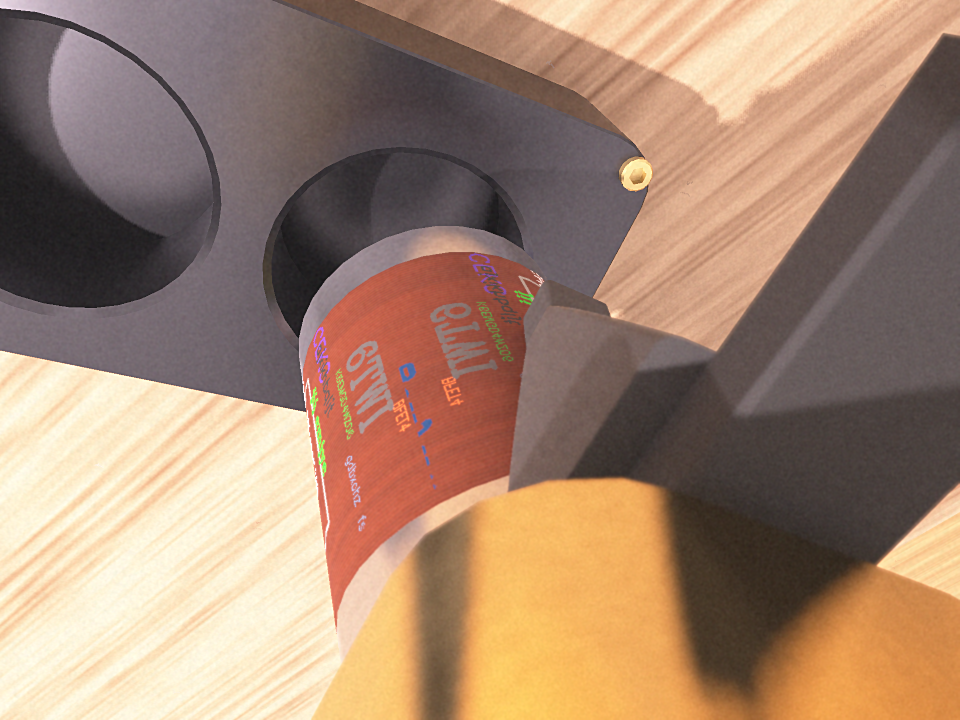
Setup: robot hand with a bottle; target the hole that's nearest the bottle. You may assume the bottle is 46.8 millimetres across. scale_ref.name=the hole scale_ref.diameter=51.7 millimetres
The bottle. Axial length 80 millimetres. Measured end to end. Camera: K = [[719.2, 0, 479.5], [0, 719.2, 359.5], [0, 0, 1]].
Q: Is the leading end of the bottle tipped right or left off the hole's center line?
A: left

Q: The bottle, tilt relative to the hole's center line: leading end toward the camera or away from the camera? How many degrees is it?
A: 5.9° toward

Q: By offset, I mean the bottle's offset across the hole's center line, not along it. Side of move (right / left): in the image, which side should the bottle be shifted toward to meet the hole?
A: Left

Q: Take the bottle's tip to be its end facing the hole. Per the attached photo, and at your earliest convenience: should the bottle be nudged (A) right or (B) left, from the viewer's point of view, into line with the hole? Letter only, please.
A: B

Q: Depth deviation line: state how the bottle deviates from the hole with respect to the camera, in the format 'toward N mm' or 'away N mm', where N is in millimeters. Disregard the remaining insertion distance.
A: away 1 mm
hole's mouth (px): (402, 280)
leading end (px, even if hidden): (429, 334)
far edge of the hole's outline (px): (422, 380)
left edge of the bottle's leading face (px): (313, 364)
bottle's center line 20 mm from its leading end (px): (456, 408)
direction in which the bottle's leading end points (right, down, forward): [-0.27, -0.62, 0.73]
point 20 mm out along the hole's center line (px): (411, 332)
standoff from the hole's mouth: 20 mm
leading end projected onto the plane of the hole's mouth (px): (418, 282)
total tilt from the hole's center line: 7.9°
